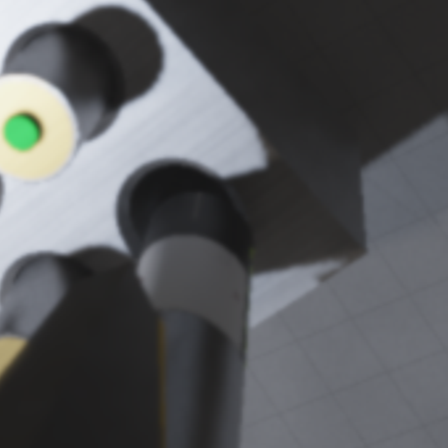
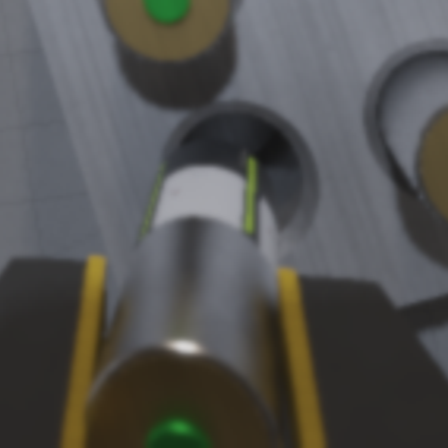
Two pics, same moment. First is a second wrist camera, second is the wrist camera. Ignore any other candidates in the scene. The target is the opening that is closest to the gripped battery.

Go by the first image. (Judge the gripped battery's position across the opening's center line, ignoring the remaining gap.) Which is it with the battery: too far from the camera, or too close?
Too far from the camera, 1 mm.

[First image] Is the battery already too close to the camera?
No

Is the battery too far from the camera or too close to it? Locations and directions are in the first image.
Too far from the camera, by 1 mm.

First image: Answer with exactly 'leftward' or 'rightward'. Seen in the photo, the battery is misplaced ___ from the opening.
rightward

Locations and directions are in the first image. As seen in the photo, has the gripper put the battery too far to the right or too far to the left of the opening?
It has put it too far to the right.

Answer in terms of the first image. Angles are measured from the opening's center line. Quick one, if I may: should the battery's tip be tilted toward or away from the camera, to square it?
Away

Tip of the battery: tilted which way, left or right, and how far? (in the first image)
3° to the left

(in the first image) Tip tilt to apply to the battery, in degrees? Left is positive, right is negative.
-3°

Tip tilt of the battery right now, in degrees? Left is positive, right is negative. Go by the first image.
+3°
